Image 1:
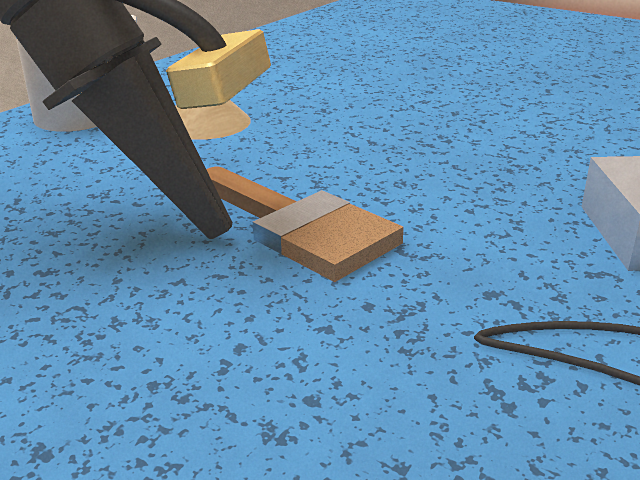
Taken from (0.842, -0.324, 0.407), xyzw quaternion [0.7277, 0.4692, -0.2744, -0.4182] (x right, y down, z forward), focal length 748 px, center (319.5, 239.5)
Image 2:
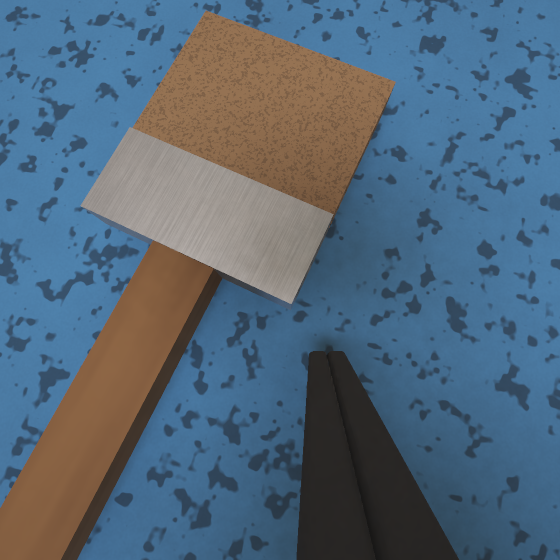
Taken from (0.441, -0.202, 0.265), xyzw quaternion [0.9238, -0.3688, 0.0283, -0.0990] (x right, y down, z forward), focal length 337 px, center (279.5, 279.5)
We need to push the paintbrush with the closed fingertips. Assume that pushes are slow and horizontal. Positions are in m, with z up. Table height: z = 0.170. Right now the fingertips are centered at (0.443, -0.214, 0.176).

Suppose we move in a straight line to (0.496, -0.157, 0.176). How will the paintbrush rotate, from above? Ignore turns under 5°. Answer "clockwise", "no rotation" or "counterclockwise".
counterclockwise

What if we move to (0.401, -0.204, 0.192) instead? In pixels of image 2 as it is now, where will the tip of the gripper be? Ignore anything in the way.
(148, 495)

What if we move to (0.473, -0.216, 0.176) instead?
(411, 300)
